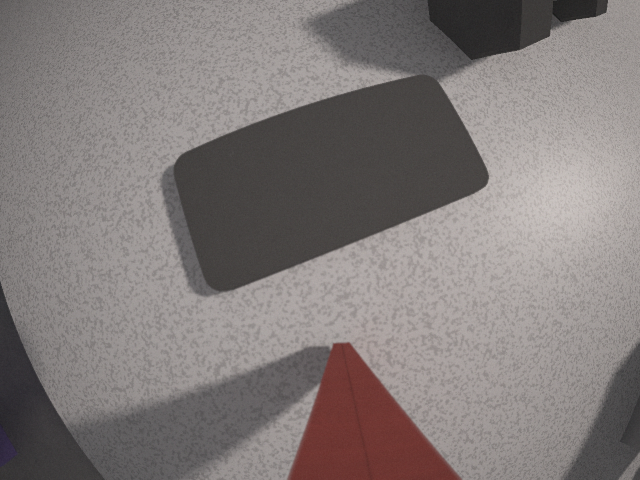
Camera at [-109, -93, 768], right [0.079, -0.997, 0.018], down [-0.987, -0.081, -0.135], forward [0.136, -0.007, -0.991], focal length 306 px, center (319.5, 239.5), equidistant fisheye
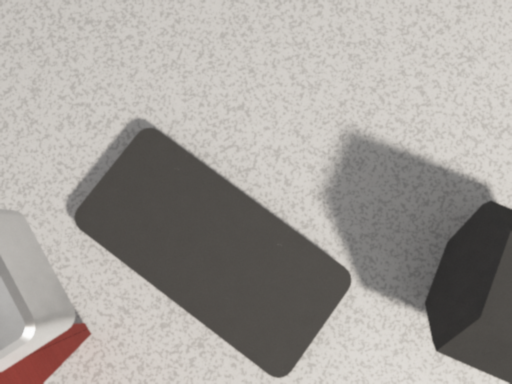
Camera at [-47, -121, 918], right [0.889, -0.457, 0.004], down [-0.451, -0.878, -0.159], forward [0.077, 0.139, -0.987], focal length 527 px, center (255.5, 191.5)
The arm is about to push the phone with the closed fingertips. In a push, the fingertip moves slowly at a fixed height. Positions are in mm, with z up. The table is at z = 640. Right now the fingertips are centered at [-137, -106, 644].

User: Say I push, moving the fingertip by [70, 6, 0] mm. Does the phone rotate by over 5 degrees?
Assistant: No

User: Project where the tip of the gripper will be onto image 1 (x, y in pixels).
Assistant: [340, 184]

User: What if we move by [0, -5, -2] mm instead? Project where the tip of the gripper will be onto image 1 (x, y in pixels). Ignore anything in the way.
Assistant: [352, 352]
